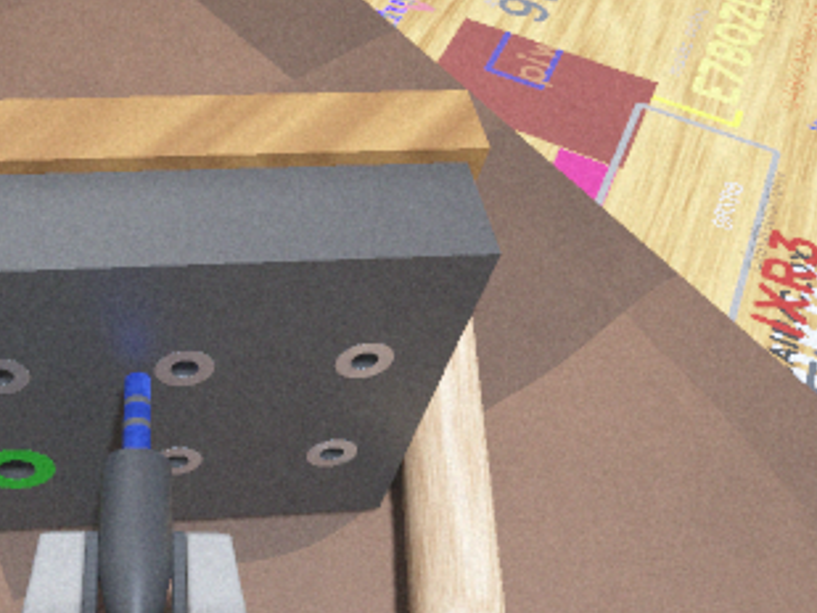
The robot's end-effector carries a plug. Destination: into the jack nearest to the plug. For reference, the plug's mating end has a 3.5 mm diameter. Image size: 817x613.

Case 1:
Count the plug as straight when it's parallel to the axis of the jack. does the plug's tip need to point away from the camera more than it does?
no

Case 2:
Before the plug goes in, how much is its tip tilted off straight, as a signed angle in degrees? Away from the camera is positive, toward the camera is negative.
+3.7°

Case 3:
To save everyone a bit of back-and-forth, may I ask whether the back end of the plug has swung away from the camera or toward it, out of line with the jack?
Toward

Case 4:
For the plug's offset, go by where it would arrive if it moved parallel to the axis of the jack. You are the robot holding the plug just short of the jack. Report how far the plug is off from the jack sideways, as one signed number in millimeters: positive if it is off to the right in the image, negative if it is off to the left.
-6.2 mm

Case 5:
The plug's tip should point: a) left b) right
a

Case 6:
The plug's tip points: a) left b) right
b

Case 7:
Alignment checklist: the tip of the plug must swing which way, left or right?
left
